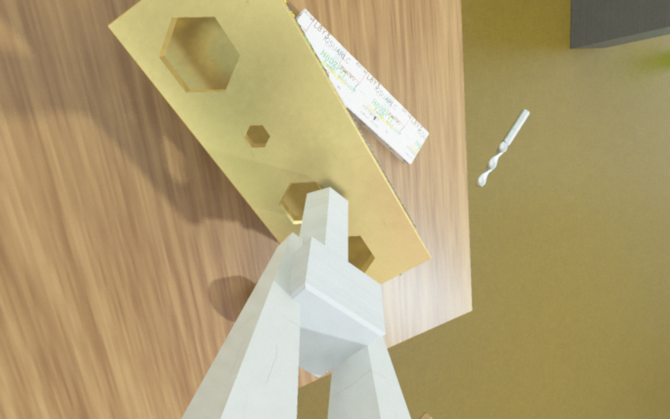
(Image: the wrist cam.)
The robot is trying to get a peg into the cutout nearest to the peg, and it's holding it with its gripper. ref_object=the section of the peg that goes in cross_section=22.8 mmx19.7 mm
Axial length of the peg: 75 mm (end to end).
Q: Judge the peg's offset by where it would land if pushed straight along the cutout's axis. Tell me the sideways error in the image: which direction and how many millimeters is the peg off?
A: Right, 10.0 mm
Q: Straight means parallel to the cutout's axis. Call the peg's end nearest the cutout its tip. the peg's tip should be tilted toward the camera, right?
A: no
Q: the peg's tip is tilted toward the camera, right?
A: yes
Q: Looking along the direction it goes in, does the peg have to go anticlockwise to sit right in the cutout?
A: No
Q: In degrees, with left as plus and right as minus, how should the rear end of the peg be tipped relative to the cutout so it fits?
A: -5.0°
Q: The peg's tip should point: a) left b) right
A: a
